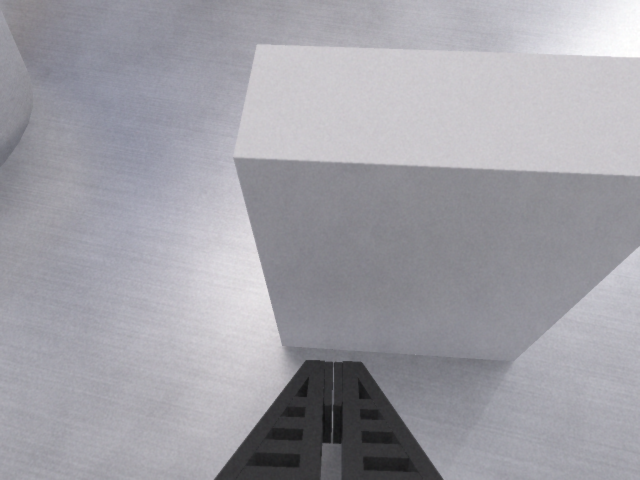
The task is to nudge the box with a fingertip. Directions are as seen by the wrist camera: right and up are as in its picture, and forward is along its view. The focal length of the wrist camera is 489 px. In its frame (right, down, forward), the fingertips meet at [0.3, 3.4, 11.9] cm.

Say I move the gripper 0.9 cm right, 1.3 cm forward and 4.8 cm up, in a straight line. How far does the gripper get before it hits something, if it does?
About 1.5 cm

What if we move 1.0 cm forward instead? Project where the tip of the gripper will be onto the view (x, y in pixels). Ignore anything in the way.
[332, 369]

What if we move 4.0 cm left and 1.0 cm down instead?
[169, 420]
